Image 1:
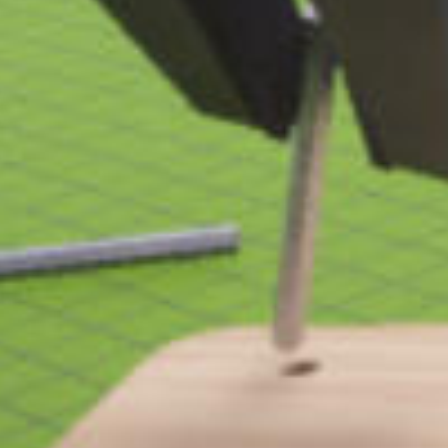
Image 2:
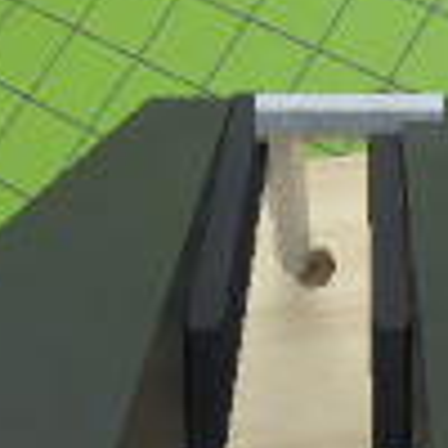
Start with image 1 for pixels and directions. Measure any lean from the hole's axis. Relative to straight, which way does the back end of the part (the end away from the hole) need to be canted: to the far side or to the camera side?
Far side
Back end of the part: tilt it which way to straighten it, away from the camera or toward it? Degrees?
Away from the camera, 11°
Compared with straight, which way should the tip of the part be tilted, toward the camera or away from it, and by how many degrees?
Toward the camera, 11°
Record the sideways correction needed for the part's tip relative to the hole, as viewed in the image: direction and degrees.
Right, 13°
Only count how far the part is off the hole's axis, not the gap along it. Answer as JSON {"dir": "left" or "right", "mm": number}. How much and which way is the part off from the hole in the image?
{"dir": "left", "mm": 1}
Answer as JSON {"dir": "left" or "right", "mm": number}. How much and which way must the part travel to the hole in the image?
{"dir": "right", "mm": 1}
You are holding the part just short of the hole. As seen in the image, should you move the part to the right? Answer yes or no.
Yes
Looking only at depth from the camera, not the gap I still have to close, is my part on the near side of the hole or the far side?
It's on the far side.
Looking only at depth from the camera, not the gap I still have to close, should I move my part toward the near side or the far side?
Toward the near side.
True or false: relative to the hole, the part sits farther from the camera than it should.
True
